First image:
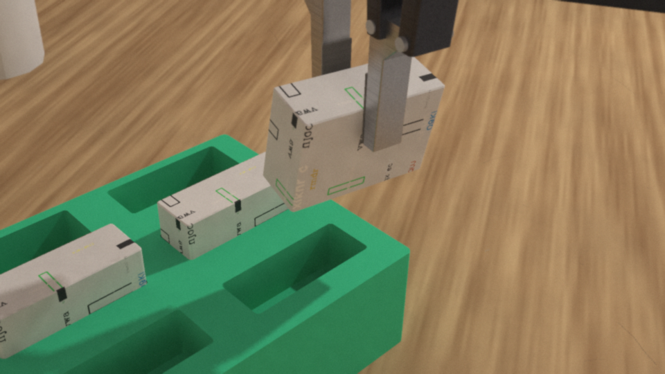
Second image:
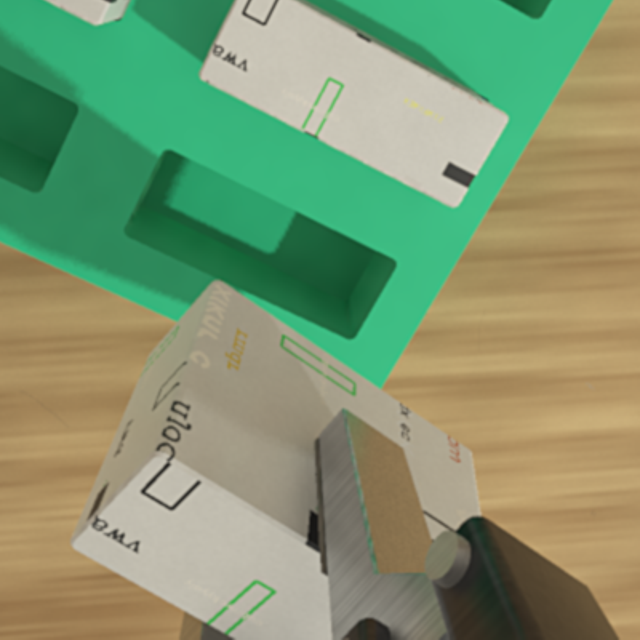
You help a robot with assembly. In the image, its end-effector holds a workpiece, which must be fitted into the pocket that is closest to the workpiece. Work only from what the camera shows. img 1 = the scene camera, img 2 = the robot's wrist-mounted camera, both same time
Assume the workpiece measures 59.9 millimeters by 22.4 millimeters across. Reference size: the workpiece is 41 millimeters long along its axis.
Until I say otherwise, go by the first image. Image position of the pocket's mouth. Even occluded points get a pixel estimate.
(296, 265)

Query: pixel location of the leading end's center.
(343, 171)

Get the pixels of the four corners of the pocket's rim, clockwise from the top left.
(220, 284), (330, 222), (368, 247), (257, 315)

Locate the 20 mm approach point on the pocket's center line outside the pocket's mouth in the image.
(296, 226)

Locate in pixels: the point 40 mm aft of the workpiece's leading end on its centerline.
(361, 88)

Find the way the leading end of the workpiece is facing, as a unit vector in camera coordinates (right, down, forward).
[-0.15, 0.72, 0.68]

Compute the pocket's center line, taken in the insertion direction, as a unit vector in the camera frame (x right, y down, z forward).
[-0.02, 0.82, 0.57]

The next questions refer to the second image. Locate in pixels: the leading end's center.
(313, 405)

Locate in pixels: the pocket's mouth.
(262, 248)

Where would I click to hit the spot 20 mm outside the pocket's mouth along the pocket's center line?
(258, 281)

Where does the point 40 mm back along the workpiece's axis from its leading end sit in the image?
(292, 600)

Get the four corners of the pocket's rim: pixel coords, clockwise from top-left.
(164, 146), (399, 261), (353, 342), (121, 234)

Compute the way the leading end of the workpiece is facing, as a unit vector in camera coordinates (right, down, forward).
[0.05, -0.41, 0.91]

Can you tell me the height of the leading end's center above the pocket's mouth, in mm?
42.9 mm

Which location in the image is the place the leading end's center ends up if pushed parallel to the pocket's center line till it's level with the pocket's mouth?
(309, 308)

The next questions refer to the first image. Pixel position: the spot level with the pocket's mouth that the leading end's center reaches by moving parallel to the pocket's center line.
(340, 257)

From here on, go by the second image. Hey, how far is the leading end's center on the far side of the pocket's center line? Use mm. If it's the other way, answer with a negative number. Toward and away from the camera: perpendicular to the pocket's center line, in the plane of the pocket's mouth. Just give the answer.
15.0

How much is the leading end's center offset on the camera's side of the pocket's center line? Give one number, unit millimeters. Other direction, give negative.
-15.0

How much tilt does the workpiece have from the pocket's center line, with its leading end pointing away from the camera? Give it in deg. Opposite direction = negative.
-10

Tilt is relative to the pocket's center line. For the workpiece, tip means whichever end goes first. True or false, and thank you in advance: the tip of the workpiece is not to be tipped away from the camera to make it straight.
False

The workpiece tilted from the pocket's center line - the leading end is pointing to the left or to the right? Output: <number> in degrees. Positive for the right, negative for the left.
5

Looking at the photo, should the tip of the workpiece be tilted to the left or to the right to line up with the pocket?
To the left.

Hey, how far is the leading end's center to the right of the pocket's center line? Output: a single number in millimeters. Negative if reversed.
11.3

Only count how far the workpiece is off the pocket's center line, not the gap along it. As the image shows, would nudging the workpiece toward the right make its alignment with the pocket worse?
Yes

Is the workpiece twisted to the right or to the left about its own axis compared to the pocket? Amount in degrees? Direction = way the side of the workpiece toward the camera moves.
right, 10 degrees

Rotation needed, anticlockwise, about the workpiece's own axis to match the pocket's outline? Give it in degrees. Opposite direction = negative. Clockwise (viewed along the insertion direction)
10

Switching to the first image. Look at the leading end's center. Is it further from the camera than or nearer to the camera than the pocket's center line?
further

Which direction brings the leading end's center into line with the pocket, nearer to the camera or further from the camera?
nearer
